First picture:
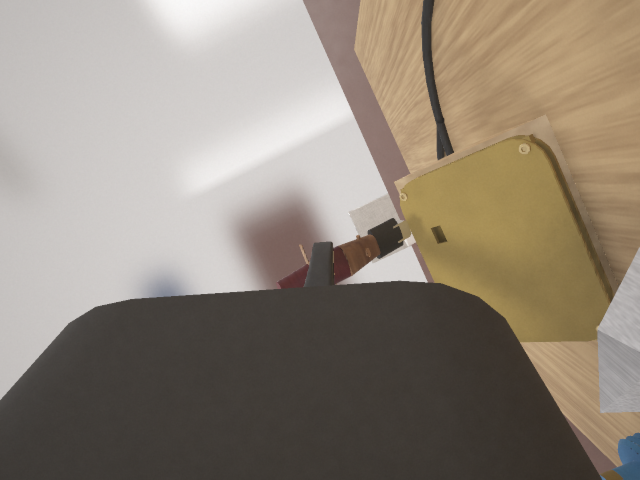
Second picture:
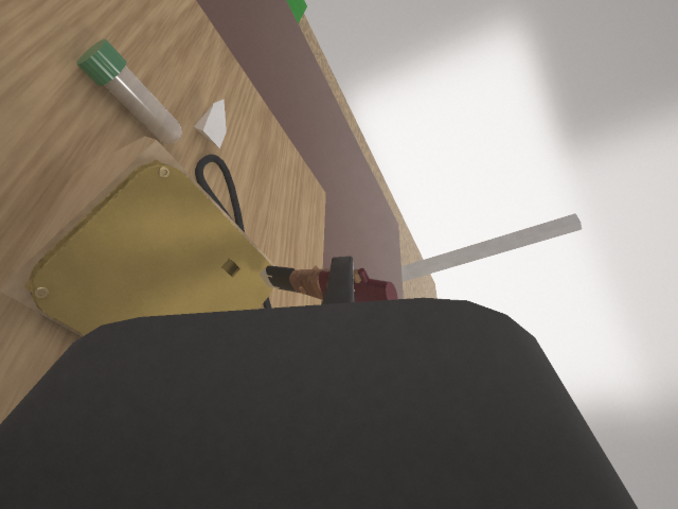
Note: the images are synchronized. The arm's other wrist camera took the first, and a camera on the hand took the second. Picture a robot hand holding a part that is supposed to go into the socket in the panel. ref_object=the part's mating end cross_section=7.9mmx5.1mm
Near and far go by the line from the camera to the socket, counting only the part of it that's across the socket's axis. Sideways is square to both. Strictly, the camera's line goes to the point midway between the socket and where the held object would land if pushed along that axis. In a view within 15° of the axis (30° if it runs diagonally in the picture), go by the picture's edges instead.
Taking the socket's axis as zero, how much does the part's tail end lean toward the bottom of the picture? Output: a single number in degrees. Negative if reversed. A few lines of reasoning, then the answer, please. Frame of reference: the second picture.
Tip at (265, 276)
50 mm back along its center line: (358, 289)
If it were straight, that would be at (338, 320)
The difference has a component of 37.3 px toward the top of the picture
At about 2.69 px/mm, that's 37.3 / 2.69 = 13.9 mm
Its tail end leans asin(13.9 / 50) = 16° that way, so its tip points toward the bottom of the picture
Final answer: -16
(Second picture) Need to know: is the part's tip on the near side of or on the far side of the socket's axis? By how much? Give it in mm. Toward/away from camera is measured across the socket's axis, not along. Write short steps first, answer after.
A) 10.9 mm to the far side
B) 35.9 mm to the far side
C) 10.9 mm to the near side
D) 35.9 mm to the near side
The second picture: tip at (265, 276), socket at (231, 267)
The first picture: tip at (406, 226), socket at (438, 234)
Let g be the gap along the axis, d the offset away from the second picture's camera, and s the offset downward in the second picture
s ≈ -5.0 mm
In the second picture it looks 14.5 mm out along the axis: 0.56 g + 0.83 d + 0.02 s = 14.5
In the first picture it looks 8.9 mm out along the axis: 0.62 g - 0.11 d - 0.78 s = 8.9
Solving: g = 10.0 mm, d = 10.9 mm
Final answer: A
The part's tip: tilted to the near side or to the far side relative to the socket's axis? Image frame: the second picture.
near side
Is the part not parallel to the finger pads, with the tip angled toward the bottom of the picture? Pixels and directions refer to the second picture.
yes
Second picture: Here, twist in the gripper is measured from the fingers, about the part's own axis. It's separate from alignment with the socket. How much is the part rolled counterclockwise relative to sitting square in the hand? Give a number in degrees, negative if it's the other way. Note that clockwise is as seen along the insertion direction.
17
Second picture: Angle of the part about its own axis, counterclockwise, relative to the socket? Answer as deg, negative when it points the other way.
-11
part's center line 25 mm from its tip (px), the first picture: (362, 251)
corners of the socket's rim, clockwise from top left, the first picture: (430, 228), (440, 225), (447, 241), (437, 244)
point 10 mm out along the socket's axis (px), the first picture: (427, 243)
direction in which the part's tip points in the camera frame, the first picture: [0.83, -0.42, 0.37]
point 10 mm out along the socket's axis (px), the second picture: (242, 275)
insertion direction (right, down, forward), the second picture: [-0.65, -0.29, 0.70]
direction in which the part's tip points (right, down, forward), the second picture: [-0.80, -0.07, 0.59]
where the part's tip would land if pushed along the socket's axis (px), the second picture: (253, 269)
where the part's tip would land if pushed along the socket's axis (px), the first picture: (418, 218)
